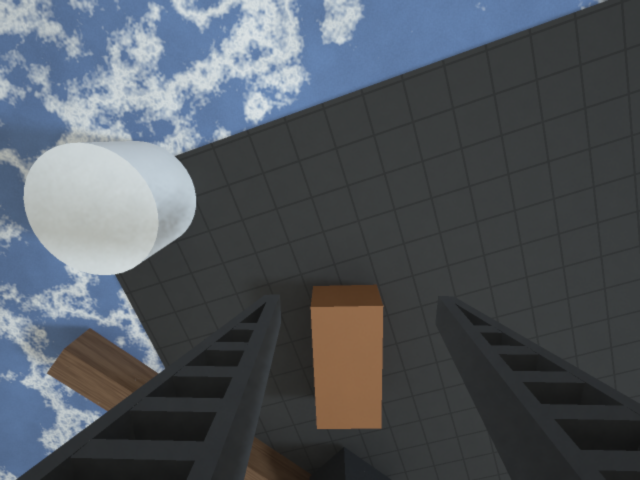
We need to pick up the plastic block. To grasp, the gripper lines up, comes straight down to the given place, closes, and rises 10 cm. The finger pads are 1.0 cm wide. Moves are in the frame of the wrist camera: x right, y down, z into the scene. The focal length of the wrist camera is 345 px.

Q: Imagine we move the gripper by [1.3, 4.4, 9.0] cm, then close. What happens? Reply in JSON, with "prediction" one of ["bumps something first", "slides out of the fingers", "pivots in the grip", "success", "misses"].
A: {"prediction": "bumps something first"}
